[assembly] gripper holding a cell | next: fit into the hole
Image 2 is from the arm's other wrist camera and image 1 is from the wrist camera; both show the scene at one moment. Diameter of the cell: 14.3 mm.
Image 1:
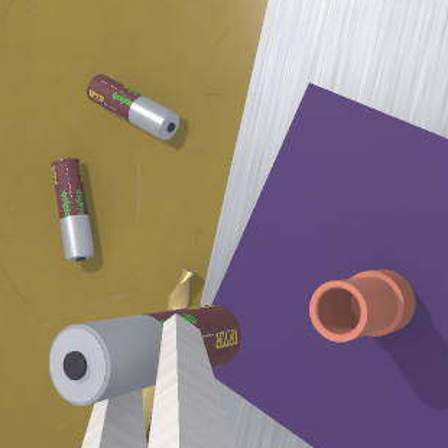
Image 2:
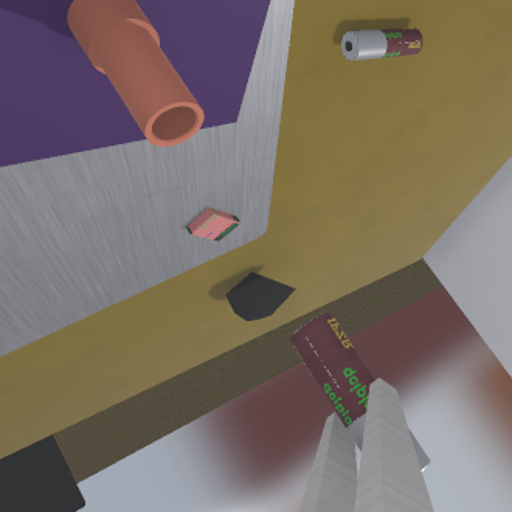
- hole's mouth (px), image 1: (337, 311)
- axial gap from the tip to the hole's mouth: 80.3 mm
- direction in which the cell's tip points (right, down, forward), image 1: [0.52, 0.10, 0.85]
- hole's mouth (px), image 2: (175, 125)

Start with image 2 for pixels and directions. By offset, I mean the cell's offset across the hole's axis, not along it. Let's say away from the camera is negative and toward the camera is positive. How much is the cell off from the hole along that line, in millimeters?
-0.9 mm
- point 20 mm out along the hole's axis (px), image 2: (205, 171)
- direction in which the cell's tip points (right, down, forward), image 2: [-0.57, -0.79, 0.23]
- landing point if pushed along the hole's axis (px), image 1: (335, 308)
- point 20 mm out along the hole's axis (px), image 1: (314, 316)
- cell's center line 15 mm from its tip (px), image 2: (338, 369)
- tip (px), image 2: (310, 326)
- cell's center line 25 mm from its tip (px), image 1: (155, 347)
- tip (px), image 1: (215, 334)
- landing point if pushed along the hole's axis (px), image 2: (178, 125)
